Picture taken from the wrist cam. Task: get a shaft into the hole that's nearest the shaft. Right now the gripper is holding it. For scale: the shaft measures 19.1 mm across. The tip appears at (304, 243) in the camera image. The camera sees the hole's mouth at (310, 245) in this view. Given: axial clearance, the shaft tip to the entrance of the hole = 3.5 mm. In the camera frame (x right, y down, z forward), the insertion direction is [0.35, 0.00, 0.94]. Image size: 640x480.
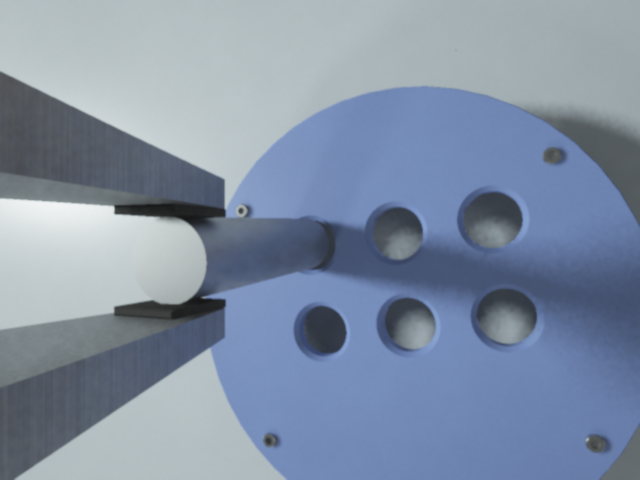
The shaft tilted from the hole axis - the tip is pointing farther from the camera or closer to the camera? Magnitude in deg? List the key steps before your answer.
If it were straight, the shaft would be seen about 22° from end-on
It's seen about 21° from end-on
Its back end leans 22 - 21 = 1° closer to the camera, so its tip points farther from the camera
Answer: farther, 1°
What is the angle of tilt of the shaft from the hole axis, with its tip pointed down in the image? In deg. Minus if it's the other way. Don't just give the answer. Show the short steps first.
Tip at (304, 243)
50 mm back along its center line: (240, 251)
If it were straight, that would be at (235, 245)
The difference has a component of 6.8 px down in the image
At about 3.59 px/mm, that's 6.8 / 3.59 = 1.9 mm
Its back end leans asin(1.9 / 50) = 2° that way, so its tip points up in the image
Answer: -2
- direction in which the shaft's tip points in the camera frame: [0.33, -0.04, 0.94]
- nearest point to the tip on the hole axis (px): (306, 245)
